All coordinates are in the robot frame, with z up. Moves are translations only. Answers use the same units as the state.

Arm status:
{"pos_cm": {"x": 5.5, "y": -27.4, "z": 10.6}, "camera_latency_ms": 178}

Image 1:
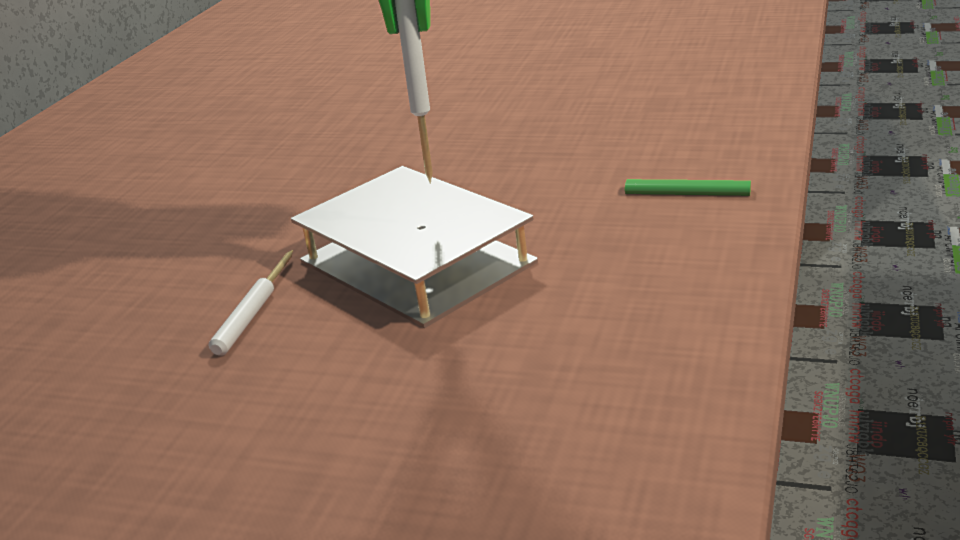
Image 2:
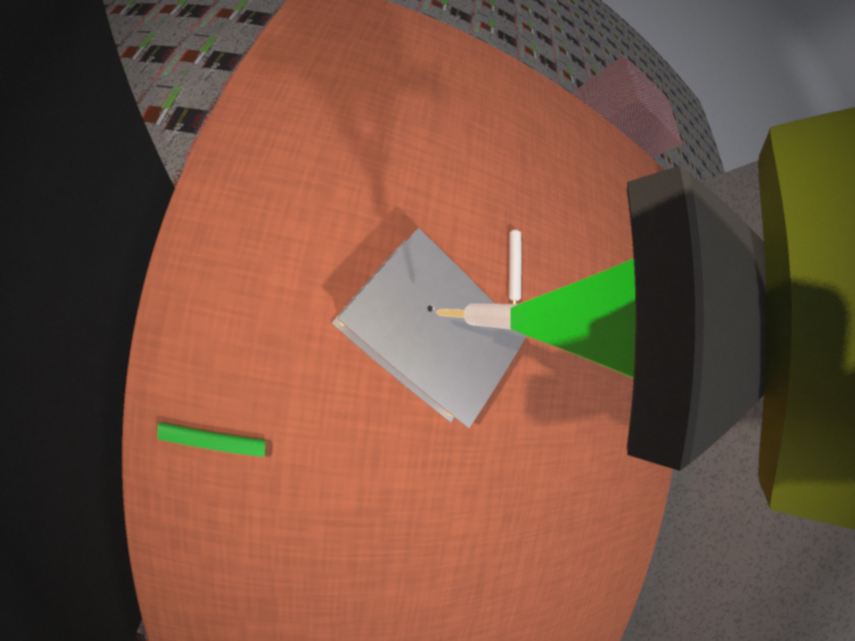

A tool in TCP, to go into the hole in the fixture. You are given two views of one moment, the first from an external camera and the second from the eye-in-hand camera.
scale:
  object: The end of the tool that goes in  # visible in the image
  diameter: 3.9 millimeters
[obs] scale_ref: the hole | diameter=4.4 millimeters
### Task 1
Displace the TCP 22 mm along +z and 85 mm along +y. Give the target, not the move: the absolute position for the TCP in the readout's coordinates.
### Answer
{"x": 5.5, "y": -18.9, "z": 12.8}
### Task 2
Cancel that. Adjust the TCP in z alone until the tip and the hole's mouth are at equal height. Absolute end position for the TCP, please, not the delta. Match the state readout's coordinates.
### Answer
{"x": 5.5, "y": -27.4, "z": 8.4}
